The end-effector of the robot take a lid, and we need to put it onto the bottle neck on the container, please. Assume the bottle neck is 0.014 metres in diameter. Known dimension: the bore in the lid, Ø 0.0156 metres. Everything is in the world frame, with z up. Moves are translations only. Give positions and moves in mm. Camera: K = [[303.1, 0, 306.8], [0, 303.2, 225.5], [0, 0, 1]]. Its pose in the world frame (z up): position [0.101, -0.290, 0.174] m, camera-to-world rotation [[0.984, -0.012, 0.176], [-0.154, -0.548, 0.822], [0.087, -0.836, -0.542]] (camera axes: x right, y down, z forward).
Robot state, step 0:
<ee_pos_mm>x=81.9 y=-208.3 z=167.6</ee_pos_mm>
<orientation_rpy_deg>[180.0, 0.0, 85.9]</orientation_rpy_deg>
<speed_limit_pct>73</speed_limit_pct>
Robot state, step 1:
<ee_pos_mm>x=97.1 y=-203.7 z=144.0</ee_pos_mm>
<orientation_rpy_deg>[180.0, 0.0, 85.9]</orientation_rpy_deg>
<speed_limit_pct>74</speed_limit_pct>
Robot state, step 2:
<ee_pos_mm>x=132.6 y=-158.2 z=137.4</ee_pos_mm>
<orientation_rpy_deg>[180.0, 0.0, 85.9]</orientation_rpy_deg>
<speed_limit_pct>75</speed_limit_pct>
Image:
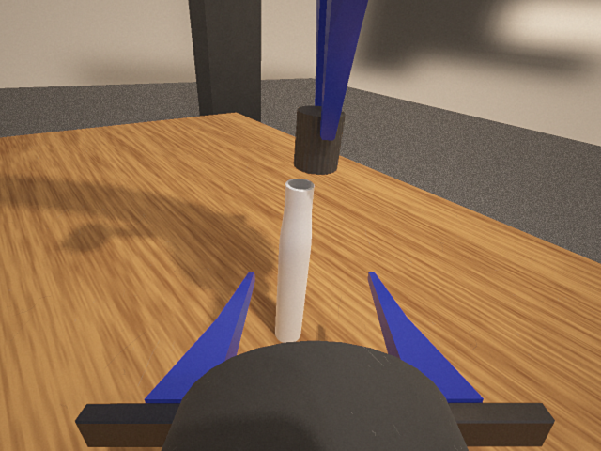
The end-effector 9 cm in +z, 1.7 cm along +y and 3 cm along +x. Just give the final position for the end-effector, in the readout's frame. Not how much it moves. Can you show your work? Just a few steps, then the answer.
Now at x=132.6 y=-158.2 z=137.4
Move by x=30.0 y=17.0 z=90.0
x: 132.6 + 30.0 = 162.6
y: -158.2 + 17.0 = -141.2
z: 137.4 + 90.0 = 227.4
Final answer: x=162.6 y=-141.2 z=227.4
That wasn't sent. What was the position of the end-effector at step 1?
x=97.1 y=-203.7 z=144.0
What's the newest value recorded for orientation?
[180.0, 0.0, 85.9]
